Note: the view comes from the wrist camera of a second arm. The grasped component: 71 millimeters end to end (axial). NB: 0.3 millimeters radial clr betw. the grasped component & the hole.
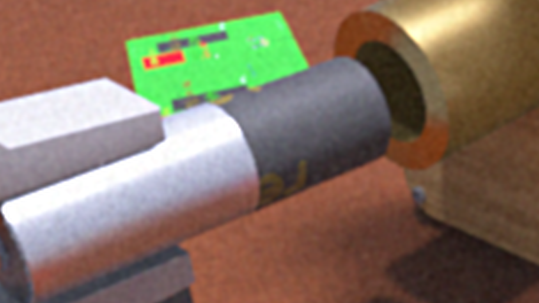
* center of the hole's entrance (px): (389, 92)
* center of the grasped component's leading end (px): (357, 109)
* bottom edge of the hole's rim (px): (413, 141)
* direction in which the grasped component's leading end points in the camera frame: [0.70, -0.36, 0.62]
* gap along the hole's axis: 9 mm
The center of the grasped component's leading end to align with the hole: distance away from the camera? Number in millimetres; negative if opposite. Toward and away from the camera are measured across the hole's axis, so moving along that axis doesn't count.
1
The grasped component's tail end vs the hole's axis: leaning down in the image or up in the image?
up
